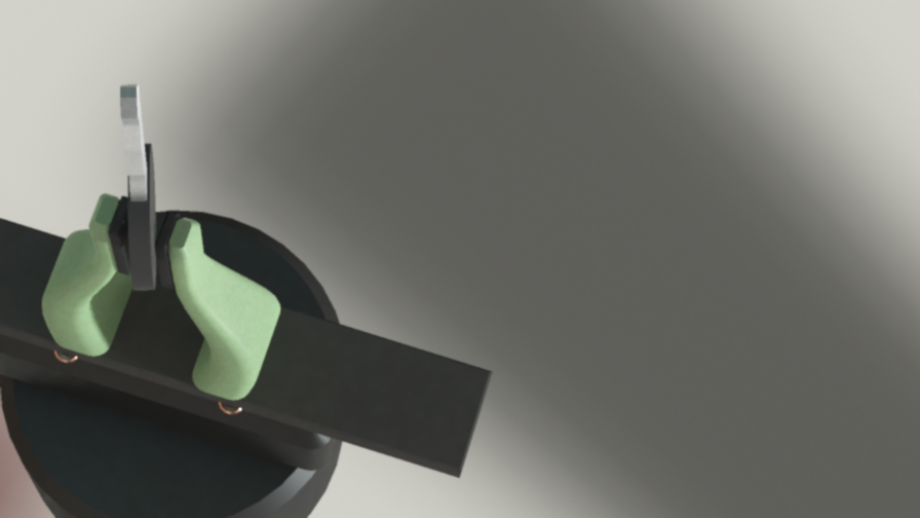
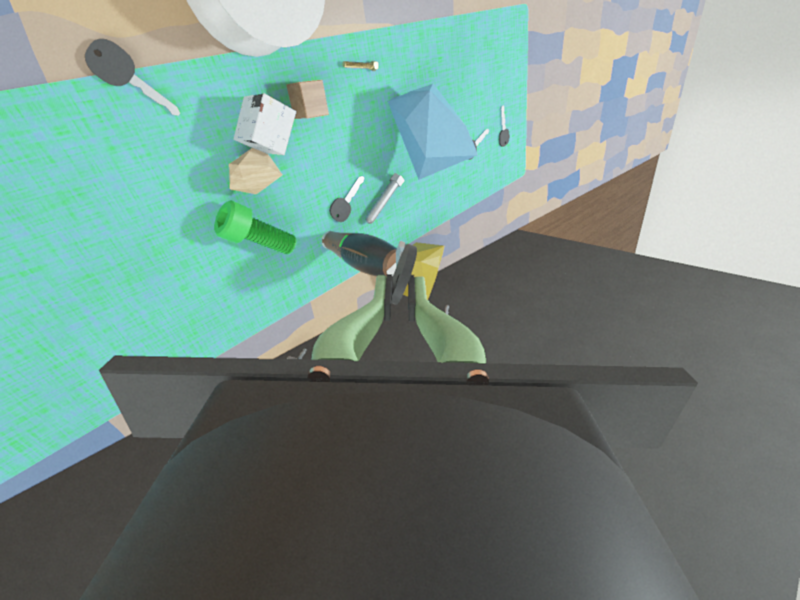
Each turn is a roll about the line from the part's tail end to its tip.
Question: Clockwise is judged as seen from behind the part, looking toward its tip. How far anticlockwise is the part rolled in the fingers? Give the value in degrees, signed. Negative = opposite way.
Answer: -20
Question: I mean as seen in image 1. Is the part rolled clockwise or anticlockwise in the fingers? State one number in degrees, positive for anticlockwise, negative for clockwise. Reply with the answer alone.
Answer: +20
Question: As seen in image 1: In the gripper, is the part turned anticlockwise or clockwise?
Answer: anticlockwise
